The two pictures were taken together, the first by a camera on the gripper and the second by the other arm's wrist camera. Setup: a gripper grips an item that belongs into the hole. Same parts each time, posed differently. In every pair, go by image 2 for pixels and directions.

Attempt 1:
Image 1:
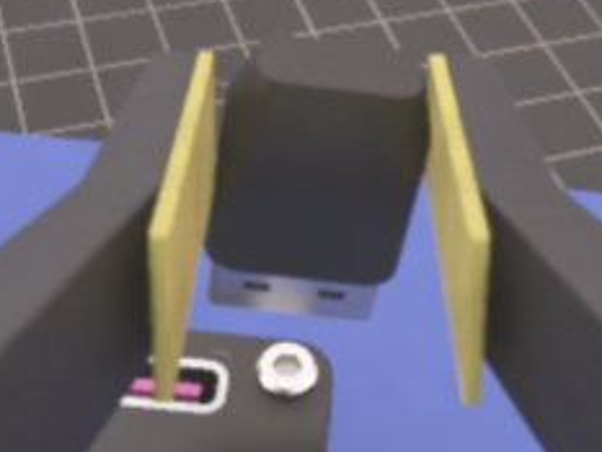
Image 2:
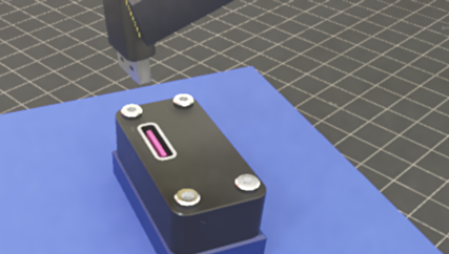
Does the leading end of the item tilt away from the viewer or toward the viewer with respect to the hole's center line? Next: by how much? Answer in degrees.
3.4° toward
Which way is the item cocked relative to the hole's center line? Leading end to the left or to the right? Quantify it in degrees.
5.1° right
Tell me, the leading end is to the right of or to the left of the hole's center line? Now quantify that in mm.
7 mm left
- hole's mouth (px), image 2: (156, 140)
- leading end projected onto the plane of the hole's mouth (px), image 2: (135, 114)

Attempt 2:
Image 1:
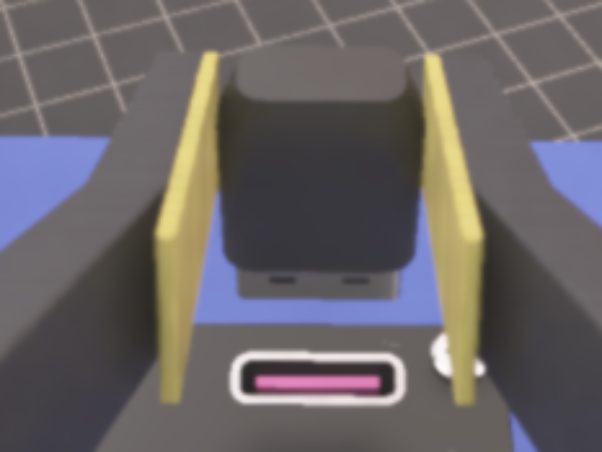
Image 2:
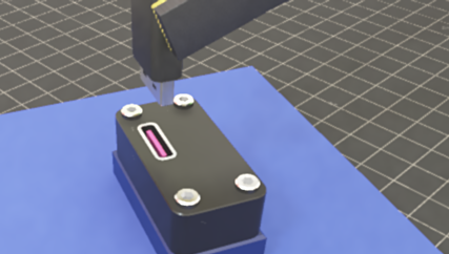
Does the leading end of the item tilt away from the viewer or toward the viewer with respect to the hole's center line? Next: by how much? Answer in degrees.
0.0°
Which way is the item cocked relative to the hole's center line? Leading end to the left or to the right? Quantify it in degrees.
0.0°
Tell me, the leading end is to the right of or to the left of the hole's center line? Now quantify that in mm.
0 mm
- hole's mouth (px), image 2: (156, 140)
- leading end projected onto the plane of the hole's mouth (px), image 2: (156, 140)

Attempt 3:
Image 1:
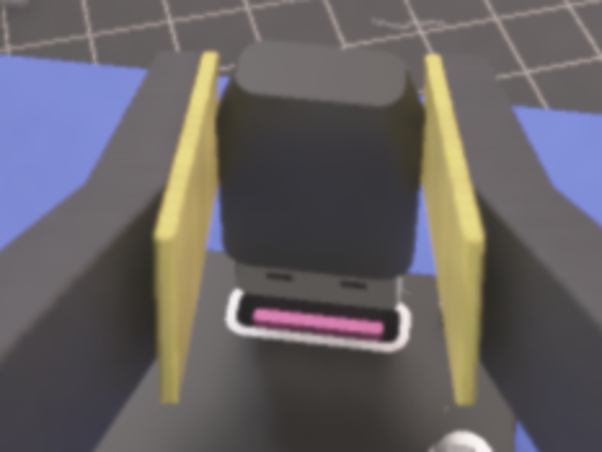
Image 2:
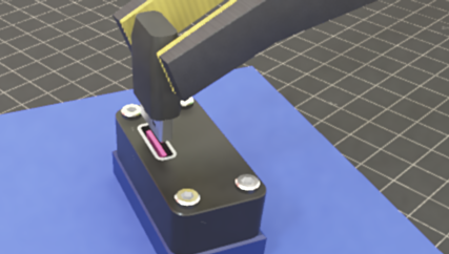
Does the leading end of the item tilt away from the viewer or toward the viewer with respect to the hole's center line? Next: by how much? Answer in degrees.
0.2° away
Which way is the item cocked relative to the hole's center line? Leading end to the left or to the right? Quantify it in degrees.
0.3° right
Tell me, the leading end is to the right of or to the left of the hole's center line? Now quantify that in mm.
0 mm
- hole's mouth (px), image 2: (156, 140)
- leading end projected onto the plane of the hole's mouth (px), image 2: (156, 140)

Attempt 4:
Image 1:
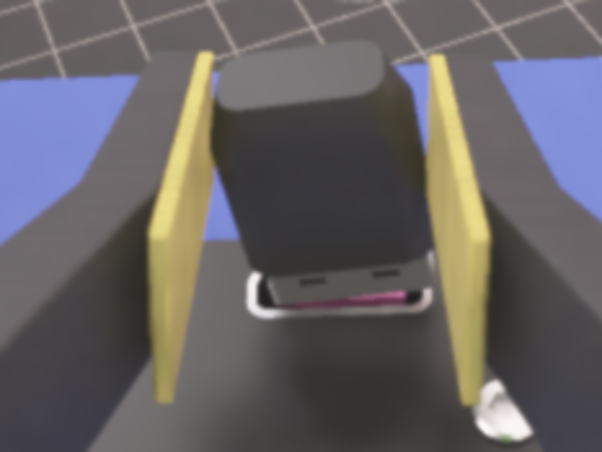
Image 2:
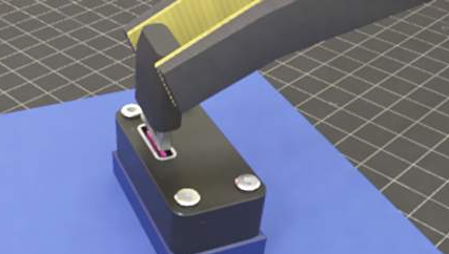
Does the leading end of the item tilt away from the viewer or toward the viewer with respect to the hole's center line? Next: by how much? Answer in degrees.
6.3° away
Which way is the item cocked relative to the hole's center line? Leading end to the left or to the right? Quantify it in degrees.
2.7° left
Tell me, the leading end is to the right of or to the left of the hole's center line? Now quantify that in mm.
0 mm
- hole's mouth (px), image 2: (156, 140)
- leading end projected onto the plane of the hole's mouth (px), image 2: (156, 137)
